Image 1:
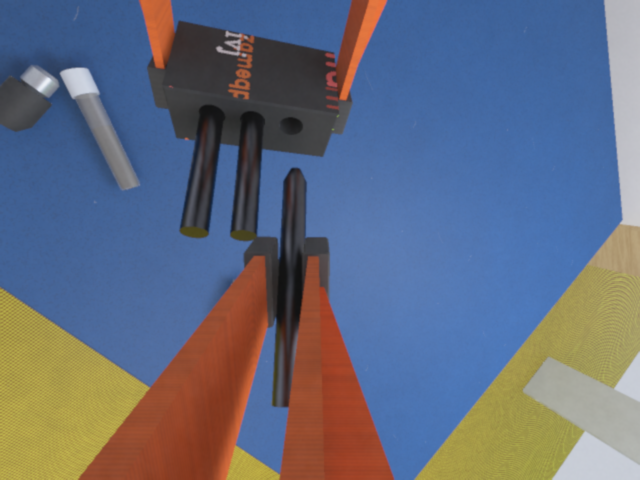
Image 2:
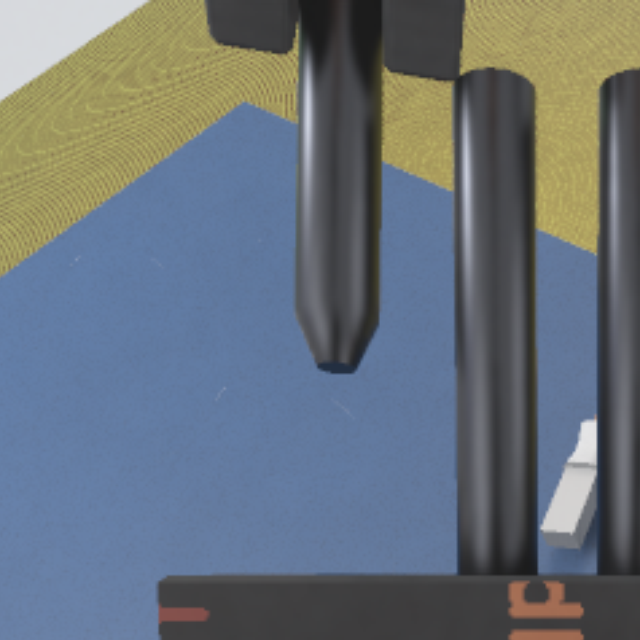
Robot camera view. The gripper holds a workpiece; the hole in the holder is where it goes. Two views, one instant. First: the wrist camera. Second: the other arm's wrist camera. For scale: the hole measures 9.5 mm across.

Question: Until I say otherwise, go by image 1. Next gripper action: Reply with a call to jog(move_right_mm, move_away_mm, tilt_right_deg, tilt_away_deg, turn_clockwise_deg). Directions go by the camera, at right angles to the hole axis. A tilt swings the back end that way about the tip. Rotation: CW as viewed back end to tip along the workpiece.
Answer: jog(-1.8, 0.4, 2, -5, 0)
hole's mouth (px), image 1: (291, 126)
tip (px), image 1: (295, 170)
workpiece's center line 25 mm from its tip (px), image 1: (293, 233)
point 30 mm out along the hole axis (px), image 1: (290, 190)
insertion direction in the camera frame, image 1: [-0.03, -0.91, 0.41]
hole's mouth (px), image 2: (359, 574)
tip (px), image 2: (336, 368)
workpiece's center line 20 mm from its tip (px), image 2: (339, 176)
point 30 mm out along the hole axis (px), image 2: (352, 286)
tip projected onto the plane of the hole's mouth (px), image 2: (341, 574)
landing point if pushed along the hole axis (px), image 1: (295, 125)
